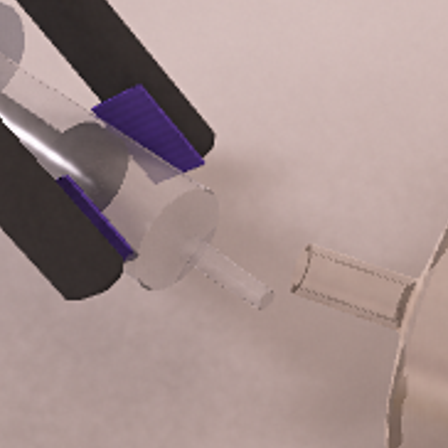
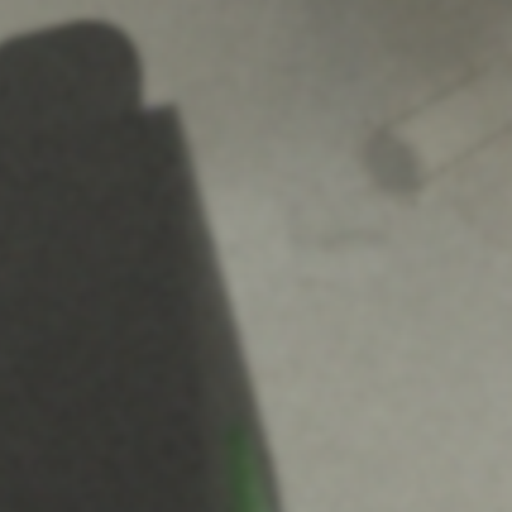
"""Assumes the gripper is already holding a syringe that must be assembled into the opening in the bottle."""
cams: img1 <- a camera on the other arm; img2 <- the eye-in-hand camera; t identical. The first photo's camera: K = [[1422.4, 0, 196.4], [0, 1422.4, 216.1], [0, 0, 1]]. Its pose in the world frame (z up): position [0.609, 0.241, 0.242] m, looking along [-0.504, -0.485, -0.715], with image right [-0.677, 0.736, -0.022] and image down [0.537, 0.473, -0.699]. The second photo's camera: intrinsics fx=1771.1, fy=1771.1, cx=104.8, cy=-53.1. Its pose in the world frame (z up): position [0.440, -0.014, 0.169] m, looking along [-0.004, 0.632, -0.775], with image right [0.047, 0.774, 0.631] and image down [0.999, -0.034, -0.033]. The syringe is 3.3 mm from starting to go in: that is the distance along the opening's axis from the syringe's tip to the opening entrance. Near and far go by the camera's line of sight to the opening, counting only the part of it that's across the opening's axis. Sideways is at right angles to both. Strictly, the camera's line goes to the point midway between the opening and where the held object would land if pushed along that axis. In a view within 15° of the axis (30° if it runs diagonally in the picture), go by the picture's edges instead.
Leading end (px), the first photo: [266, 300]
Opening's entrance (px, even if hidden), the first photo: [301, 268]
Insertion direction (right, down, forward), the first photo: [0.89, 0.31, -0.33]
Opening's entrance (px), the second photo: [390, 162]
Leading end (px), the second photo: [376, 249]
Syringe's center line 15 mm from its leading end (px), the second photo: [275, 265]
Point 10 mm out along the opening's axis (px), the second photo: [329, 200]
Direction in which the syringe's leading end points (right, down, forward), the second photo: [0.78, 0.00, 0.62]
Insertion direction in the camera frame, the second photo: [0.73, -0.31, 0.61]
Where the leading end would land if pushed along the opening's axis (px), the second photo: [395, 236]
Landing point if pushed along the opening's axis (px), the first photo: [282, 306]
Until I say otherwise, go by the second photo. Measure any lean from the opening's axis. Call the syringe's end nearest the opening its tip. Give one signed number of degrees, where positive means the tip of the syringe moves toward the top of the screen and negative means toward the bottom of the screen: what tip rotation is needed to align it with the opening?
16
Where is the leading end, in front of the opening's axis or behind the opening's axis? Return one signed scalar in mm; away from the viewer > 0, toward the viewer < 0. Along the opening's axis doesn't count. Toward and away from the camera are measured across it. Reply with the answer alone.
5.7
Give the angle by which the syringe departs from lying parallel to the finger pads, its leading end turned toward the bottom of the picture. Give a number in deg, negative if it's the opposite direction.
18
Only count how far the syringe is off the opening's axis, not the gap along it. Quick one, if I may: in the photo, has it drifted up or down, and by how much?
Down, 6.9 mm
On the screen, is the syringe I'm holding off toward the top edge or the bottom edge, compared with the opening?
bottom
